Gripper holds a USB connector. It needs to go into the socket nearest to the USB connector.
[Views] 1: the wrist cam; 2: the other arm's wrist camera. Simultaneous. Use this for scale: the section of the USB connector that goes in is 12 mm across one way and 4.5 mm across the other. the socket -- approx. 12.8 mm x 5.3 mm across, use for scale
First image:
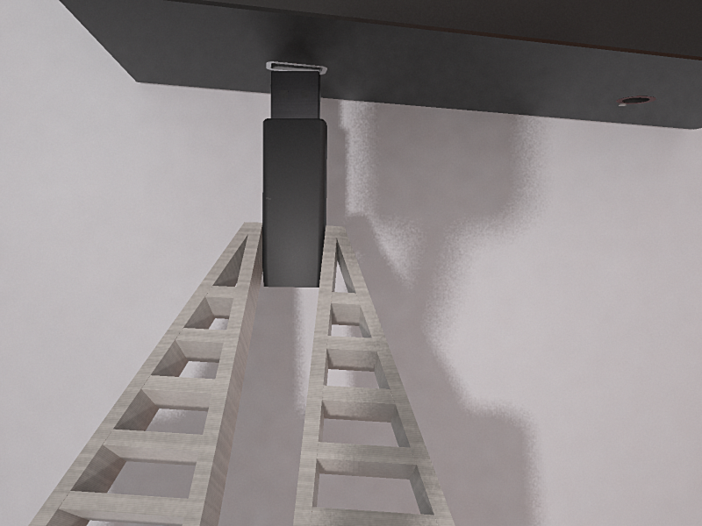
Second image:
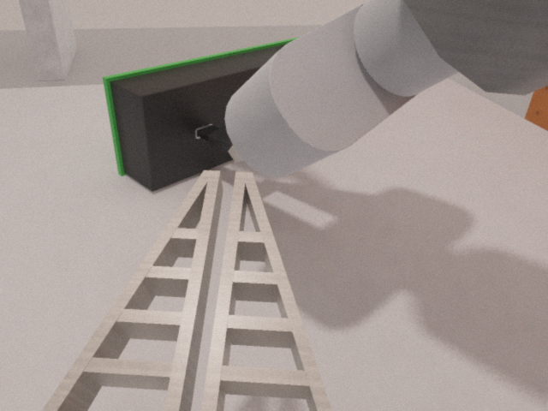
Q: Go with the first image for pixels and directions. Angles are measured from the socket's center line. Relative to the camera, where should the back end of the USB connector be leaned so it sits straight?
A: Away from the camera
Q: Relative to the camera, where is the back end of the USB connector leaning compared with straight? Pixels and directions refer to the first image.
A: Toward the camera
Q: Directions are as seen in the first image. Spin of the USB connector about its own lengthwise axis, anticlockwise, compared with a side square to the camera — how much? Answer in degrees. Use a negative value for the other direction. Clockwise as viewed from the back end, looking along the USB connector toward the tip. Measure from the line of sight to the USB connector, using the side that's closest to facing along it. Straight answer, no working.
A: 8
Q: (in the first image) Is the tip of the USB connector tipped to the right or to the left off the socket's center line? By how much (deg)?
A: 2° left
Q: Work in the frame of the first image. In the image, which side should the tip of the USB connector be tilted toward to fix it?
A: Right
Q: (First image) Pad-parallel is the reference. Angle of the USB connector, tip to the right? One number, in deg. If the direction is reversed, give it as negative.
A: -2
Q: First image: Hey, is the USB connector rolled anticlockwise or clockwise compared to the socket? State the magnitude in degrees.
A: 12° anticlockwise
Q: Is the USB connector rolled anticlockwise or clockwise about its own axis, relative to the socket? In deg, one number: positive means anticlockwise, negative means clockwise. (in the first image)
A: 12
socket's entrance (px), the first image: [296, 68]
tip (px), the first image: [296, 73]
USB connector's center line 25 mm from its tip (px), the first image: [295, 173]
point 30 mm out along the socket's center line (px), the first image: [292, 188]
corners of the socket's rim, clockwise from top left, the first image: [271, 62], [323, 67], [320, 73], [270, 68]
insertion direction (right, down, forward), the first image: [0.05, -0.99, -0.09]
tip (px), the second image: [205, 131]
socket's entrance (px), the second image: [204, 131]
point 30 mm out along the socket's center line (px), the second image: [232, 145]
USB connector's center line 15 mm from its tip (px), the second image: [219, 136]
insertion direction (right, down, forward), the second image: [-0.71, -0.40, 0.58]
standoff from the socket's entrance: 1.5 mm
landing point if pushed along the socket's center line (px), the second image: [204, 130]
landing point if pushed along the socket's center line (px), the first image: [296, 67]
